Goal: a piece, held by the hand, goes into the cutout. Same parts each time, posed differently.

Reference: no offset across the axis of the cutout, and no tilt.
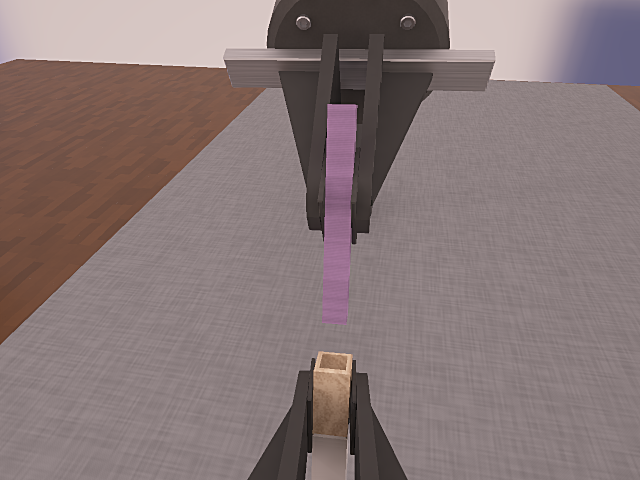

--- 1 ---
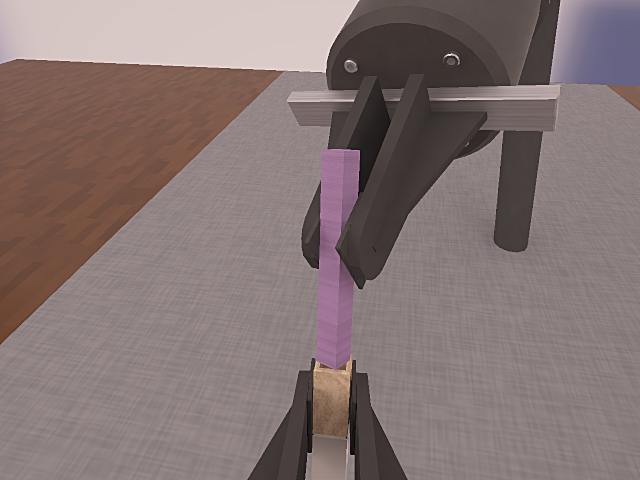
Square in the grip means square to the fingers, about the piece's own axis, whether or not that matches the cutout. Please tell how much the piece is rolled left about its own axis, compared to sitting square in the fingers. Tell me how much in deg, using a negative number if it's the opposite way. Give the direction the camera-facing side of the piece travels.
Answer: 8
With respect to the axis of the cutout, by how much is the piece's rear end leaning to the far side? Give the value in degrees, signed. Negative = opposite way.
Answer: 2
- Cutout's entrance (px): [333, 361]
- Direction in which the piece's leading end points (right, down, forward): [-0.03, 0.97, 0.25]

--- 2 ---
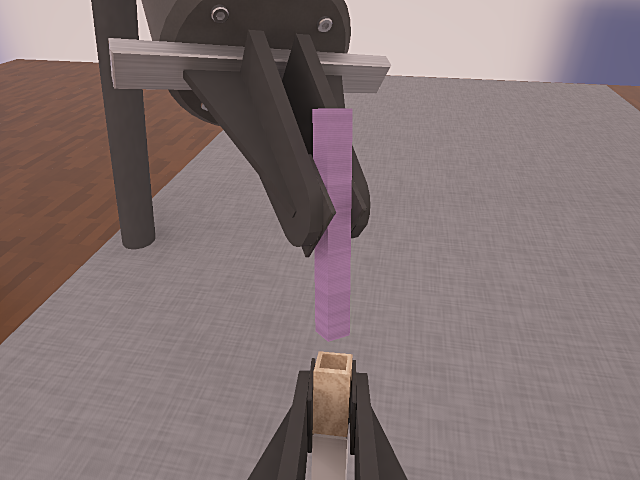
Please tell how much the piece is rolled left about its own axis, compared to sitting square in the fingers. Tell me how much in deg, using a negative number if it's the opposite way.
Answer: -3
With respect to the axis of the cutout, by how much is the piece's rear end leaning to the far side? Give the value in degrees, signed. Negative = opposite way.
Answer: 0
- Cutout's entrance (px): [333, 361]
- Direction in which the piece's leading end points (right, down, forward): [0.01, 0.96, 0.29]

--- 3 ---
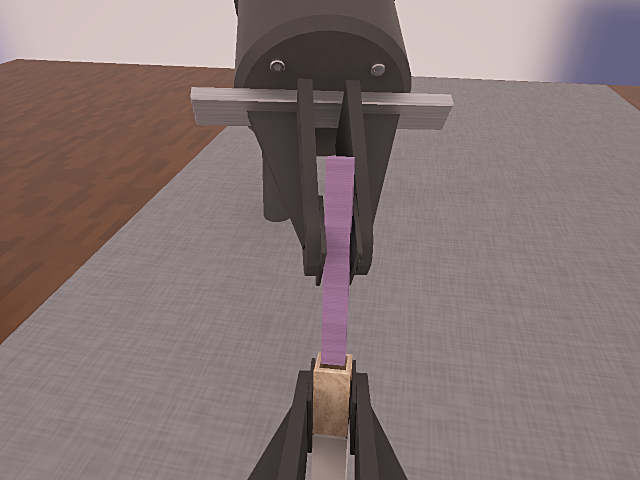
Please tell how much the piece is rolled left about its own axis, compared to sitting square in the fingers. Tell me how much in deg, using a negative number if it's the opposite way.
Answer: 13
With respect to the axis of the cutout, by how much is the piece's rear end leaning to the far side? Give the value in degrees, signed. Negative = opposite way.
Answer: 0
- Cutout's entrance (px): [333, 361]
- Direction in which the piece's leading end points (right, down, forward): [-0.02, 0.96, 0.29]

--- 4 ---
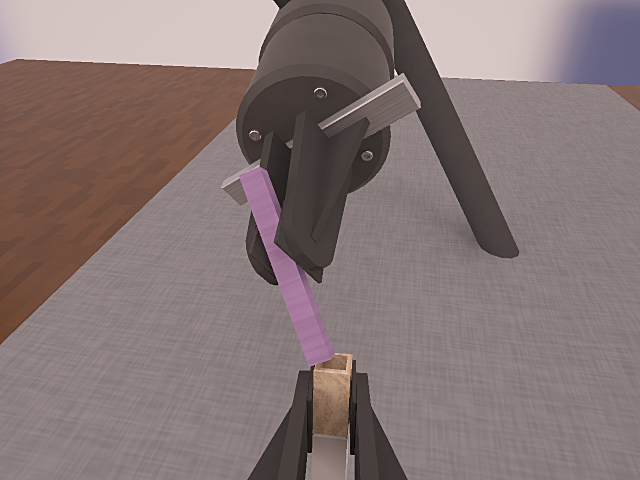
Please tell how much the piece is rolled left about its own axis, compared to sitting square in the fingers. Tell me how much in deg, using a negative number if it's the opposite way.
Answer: -19
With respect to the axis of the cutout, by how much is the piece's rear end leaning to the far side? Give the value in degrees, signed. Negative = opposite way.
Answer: 21
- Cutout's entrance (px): [333, 361]
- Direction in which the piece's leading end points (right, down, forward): [0.35, 0.93, -0.08]

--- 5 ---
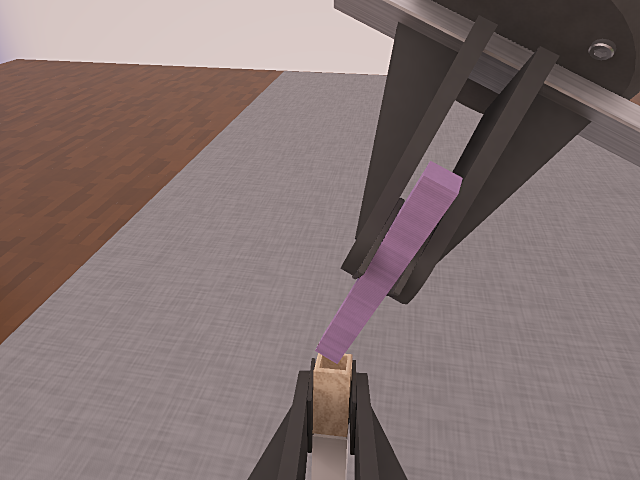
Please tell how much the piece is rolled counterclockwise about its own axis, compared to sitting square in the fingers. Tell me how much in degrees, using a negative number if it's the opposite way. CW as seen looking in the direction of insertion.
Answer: 0
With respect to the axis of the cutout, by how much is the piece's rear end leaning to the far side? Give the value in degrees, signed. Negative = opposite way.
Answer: -25
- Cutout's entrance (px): [333, 361]
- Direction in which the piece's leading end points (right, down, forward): [-0.34, 0.69, 0.64]
